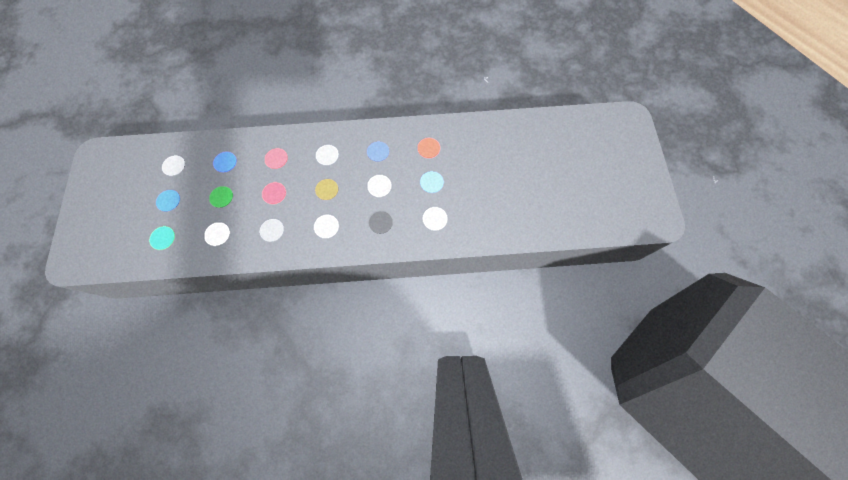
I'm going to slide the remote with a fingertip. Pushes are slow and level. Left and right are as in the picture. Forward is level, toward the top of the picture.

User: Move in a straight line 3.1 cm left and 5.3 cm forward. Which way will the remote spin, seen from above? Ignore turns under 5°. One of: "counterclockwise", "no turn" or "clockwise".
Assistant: no turn

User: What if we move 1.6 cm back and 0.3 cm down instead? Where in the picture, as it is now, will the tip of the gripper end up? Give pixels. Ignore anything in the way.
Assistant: (461, 419)

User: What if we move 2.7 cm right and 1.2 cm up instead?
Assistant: (567, 362)
